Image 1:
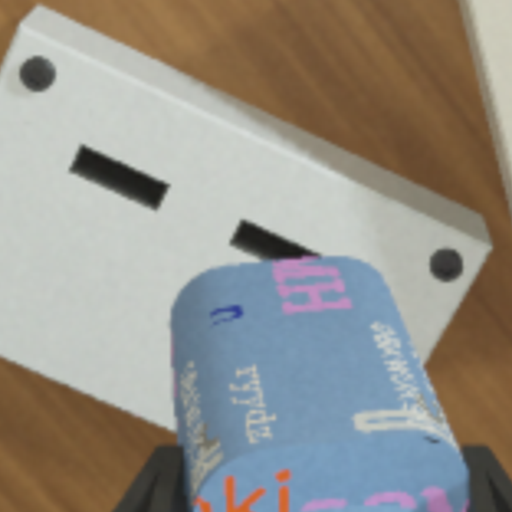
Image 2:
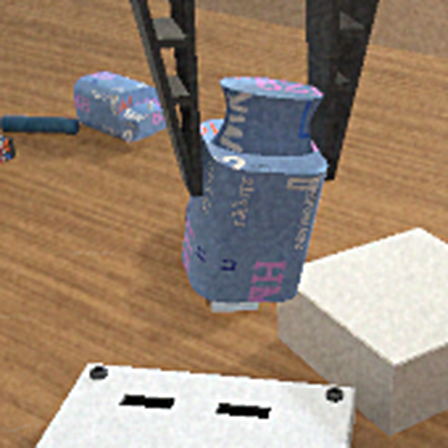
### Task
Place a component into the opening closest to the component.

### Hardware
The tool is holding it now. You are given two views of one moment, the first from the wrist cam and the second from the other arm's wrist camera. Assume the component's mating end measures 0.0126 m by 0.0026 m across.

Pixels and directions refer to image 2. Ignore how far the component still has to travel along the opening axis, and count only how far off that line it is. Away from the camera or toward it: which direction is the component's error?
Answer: Away from the camera.

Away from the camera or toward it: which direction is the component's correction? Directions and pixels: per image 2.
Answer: Toward the camera.

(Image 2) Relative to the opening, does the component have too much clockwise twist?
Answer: No.

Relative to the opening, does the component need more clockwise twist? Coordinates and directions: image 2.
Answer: Yes.

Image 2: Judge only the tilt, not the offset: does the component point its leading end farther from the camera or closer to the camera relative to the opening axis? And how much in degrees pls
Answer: 3° farther

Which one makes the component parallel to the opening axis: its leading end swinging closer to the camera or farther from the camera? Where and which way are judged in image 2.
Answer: closer

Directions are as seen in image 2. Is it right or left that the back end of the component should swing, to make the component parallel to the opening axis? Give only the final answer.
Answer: left

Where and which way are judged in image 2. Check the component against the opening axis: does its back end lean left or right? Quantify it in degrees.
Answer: 11° right

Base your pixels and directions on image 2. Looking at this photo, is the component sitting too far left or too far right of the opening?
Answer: It's sitting too far left.

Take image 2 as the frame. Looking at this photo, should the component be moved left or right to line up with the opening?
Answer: It should be moved right.

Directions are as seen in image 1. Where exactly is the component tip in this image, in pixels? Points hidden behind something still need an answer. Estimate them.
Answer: [269, 304]

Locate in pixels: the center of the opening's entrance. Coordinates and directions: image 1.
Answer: [278, 251]

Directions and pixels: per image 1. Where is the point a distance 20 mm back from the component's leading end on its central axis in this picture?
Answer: [292, 392]

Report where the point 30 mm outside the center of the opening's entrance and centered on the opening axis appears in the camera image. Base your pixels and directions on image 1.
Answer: [270, 340]

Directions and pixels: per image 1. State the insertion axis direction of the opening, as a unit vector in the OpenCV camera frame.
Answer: [0.00, -0.29, 0.96]

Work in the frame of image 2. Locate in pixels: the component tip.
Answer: [233, 308]

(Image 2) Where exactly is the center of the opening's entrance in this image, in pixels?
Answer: [243, 410]

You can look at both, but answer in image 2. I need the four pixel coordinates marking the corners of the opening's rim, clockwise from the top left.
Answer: [220, 404], [269, 408], [266, 417], [217, 412]

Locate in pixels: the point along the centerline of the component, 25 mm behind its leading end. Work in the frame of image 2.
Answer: [248, 226]

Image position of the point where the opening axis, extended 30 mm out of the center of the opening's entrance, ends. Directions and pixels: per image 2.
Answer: [238, 320]

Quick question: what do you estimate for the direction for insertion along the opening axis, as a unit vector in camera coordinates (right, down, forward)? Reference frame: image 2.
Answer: [-0.04, 0.84, 0.54]

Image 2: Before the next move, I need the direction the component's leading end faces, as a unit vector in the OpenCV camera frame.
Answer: [-0.23, 0.80, 0.56]

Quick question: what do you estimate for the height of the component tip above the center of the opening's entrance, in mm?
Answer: 30.4

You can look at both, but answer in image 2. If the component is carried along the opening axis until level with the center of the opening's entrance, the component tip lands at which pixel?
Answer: [238, 398]

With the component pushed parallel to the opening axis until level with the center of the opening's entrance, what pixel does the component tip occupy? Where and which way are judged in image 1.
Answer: [277, 218]
